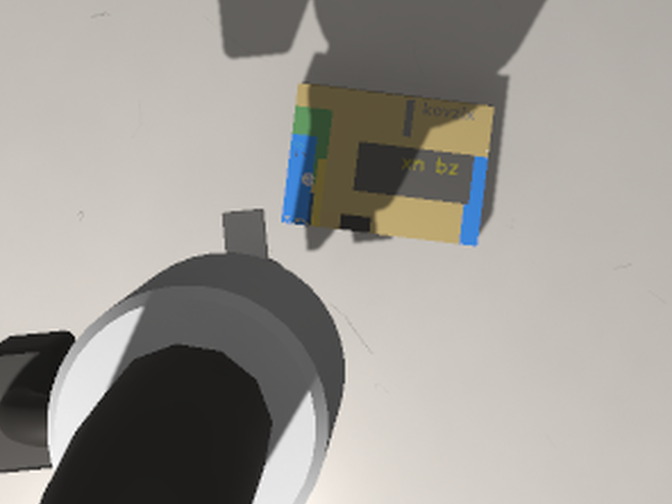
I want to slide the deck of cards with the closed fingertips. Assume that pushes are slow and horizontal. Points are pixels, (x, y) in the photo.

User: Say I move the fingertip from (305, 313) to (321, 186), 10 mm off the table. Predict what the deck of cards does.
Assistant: It slides, and turns clockwise by about 20° (seen from above).
